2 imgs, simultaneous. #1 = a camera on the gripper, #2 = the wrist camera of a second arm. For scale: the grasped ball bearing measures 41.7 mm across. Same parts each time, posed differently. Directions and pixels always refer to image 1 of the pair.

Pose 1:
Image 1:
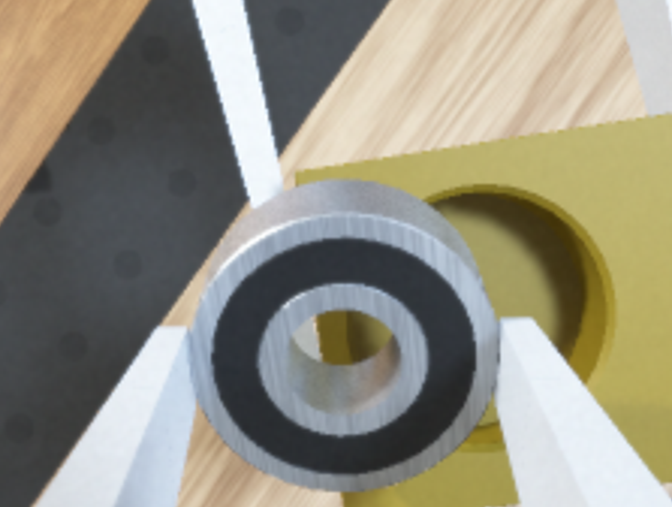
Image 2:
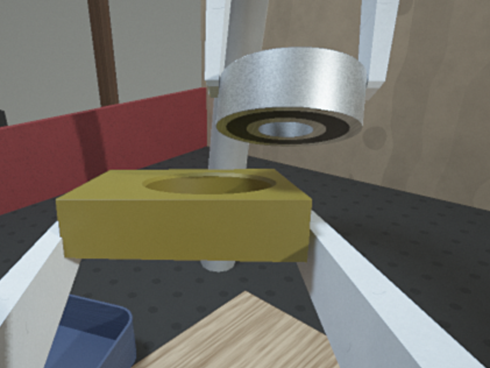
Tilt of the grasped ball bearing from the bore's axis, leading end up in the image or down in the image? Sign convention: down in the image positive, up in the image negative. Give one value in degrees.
-18
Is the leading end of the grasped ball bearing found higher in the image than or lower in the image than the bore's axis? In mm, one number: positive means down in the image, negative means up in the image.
-2.4

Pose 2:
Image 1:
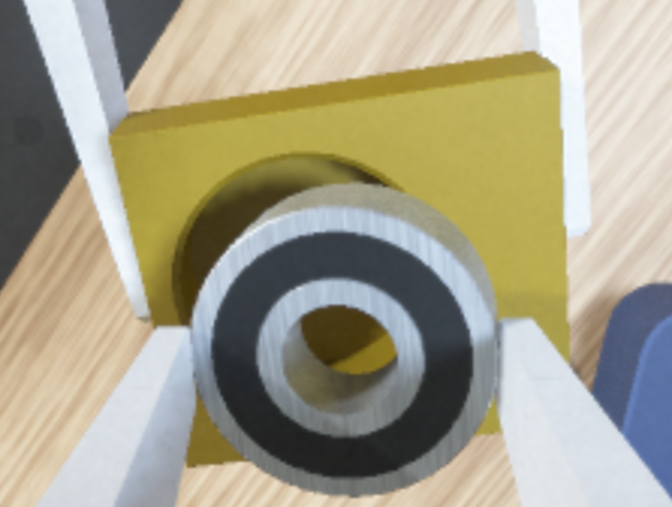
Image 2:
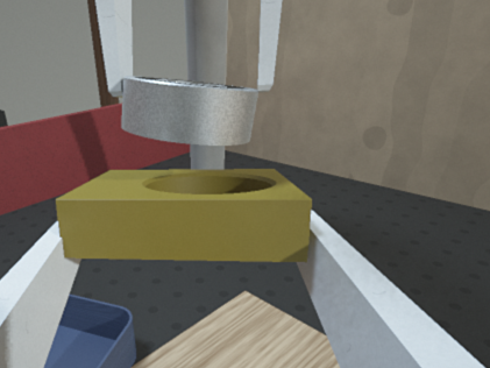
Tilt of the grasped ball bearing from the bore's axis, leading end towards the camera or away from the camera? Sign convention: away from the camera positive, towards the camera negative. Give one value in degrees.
5
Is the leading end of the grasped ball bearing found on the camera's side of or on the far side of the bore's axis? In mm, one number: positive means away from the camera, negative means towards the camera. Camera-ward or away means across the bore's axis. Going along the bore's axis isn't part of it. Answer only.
-0.8
